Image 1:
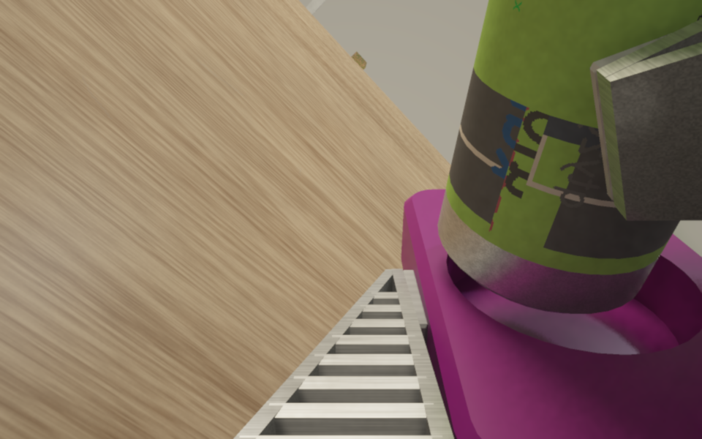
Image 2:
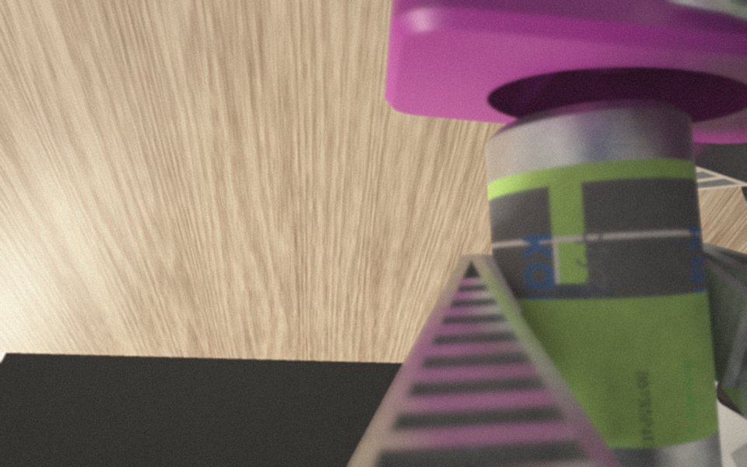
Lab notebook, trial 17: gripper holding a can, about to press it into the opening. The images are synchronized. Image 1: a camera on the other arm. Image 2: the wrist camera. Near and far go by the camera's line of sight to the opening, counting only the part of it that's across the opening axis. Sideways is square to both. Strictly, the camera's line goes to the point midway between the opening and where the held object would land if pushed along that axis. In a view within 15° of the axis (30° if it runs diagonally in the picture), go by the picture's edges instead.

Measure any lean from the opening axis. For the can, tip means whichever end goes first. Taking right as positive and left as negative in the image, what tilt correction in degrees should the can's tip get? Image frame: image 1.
8°
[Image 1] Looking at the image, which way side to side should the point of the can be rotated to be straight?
Right
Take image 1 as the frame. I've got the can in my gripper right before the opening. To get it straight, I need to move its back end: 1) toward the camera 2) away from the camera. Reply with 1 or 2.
2
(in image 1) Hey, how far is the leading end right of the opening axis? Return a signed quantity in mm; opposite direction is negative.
-6.1
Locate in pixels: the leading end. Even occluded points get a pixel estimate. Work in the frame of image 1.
(532, 250)
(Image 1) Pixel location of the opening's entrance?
(566, 272)
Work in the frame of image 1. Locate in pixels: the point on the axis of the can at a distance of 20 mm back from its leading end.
(571, 149)
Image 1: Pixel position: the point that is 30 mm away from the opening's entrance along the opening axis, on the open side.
(606, 101)
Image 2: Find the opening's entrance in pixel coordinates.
(609, 104)
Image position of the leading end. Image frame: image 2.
(580, 126)
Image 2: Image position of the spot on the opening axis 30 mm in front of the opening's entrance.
(591, 276)
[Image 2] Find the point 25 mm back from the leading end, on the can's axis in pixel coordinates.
(590, 262)
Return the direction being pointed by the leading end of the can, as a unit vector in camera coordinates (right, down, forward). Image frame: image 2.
[-0.05, -1.00, 0.06]
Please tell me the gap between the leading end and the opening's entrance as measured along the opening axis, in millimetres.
3.0
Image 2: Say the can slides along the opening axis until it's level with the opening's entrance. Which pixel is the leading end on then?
(582, 110)
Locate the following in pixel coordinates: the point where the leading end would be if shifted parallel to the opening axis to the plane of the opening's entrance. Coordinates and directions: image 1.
(529, 264)
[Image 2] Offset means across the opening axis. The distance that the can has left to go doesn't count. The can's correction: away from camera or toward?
Toward the camera.
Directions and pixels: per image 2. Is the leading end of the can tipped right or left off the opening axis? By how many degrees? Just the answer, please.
10° left
